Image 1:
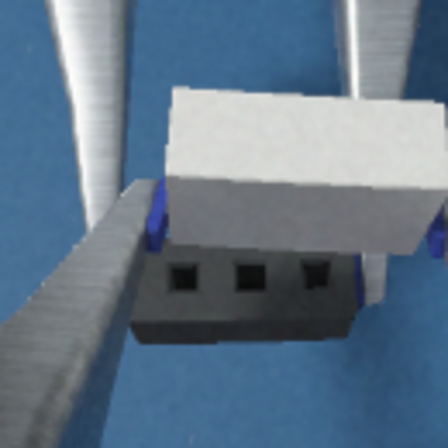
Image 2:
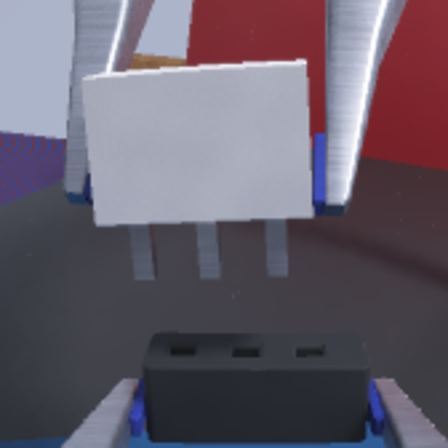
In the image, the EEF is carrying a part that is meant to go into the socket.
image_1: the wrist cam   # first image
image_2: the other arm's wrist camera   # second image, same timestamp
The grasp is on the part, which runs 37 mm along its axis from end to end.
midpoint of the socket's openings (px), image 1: (251, 276)
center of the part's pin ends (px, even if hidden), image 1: (287, 237)
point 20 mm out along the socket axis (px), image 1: (250, 237)
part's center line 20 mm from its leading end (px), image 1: (298, 190)
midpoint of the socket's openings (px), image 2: (245, 349)
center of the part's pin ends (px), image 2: (211, 275)
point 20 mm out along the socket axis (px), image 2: (245, 248)
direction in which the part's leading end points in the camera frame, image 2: [0.05, 0.96, 0.28]
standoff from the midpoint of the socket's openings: 15 mm
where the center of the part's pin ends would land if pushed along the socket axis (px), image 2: (213, 353)
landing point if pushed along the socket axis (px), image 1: (284, 267)
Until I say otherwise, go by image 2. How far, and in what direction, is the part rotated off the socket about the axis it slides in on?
3.7 degrees clockwise
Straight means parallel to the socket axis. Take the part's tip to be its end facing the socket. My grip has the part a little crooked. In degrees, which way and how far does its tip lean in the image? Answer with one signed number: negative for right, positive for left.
-3.1°
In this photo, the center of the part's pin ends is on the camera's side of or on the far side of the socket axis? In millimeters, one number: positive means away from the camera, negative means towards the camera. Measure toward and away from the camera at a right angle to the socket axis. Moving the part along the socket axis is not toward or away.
-1
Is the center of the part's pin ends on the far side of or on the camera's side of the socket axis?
camera's side
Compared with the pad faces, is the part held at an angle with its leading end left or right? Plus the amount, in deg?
5.0 degrees right
